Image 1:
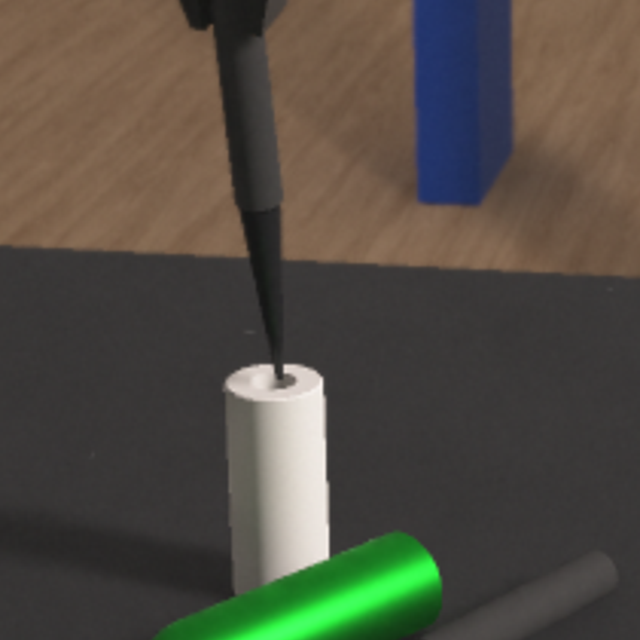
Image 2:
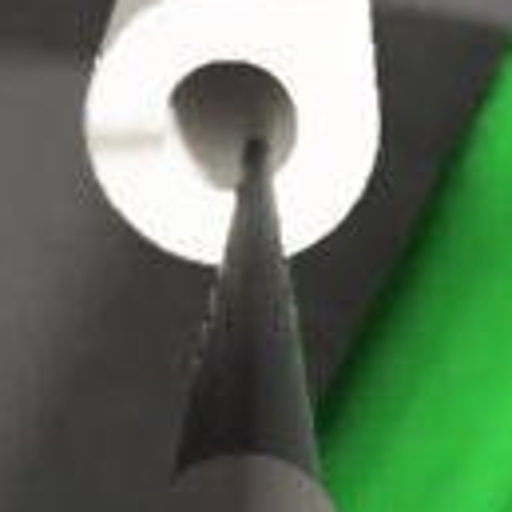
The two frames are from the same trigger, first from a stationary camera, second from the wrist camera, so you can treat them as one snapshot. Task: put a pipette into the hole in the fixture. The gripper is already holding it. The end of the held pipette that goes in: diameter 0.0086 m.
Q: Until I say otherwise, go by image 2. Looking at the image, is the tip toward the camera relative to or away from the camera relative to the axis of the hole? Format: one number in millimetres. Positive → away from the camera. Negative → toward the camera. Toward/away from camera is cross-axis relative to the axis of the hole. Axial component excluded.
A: +1.0
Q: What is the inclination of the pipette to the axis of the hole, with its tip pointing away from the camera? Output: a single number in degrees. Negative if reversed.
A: -10
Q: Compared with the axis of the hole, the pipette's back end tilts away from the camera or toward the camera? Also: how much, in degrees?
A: Away, 10°
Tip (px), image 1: (279, 377)
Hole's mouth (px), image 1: (273, 381)
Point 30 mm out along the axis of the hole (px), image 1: (268, 241)
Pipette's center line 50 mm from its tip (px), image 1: (254, 159)
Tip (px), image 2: (257, 148)
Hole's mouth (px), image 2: (230, 125)
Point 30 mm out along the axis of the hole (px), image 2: (211, 289)
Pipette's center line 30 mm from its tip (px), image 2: (248, 408)
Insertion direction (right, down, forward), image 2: [0.04, -0.15, 0.99]
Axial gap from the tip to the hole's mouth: 1.3 mm
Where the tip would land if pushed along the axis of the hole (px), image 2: (258, 142)
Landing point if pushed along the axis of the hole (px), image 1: (280, 384)
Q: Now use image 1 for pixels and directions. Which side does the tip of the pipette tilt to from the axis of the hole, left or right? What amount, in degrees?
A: Right, 4°
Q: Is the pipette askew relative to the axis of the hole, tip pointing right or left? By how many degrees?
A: Right, 4°
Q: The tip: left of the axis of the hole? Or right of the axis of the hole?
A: Right
